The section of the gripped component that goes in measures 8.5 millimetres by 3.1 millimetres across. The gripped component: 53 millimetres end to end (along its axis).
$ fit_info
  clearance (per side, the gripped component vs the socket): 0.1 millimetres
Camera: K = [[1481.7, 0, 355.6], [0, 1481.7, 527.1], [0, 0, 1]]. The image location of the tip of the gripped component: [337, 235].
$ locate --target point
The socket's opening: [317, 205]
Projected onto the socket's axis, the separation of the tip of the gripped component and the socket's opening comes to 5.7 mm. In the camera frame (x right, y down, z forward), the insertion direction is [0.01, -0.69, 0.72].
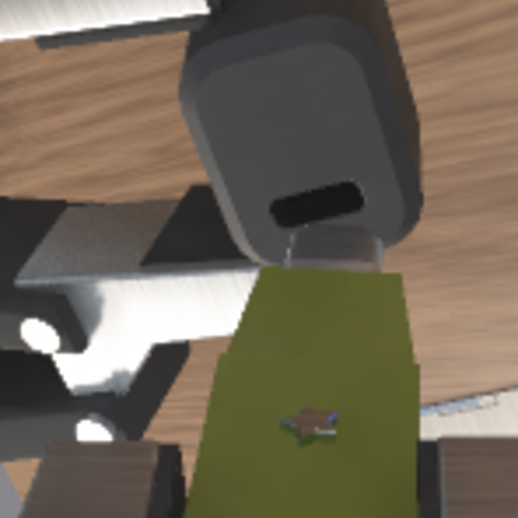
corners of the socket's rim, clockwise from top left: [268, 201], [357, 179], [367, 209], [279, 231]
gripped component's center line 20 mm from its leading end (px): [324, 351]
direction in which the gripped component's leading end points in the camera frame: [0.04, -0.62, 0.78]
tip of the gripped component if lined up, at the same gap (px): [315, 239]
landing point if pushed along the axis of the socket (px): [338, 201]
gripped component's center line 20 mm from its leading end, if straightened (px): [332, 369]

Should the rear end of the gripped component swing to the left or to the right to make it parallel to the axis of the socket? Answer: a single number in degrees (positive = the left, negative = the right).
-2

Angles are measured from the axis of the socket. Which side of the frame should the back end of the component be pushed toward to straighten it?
Right

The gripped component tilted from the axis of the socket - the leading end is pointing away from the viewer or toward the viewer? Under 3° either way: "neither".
away

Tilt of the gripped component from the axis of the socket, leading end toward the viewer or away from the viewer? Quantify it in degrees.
5° away

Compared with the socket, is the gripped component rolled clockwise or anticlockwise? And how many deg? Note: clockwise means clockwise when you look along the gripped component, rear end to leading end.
18° clockwise

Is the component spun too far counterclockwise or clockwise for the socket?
Clockwise

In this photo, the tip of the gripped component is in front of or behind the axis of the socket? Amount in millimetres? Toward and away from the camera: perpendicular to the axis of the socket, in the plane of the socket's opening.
0.6 mm in front

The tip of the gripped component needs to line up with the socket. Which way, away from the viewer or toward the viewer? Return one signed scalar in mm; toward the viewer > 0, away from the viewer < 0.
-0.6

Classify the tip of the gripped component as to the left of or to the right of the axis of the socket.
right
